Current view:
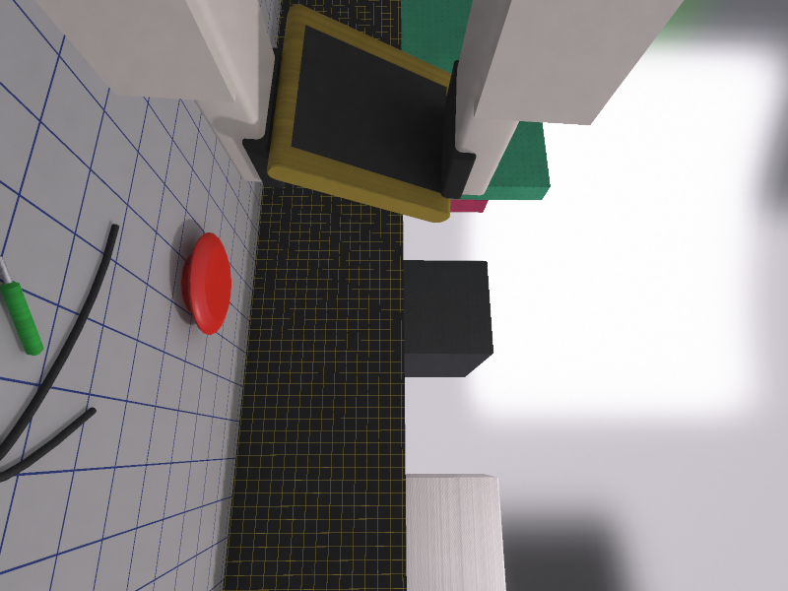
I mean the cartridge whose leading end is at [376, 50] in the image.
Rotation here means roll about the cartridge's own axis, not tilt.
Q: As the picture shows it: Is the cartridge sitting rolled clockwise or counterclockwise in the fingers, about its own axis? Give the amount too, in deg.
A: 27° clockwise
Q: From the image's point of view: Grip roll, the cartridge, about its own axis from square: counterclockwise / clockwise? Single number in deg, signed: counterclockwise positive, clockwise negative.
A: -27
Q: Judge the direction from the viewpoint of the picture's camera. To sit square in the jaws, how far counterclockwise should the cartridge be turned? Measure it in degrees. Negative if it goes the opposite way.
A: +27
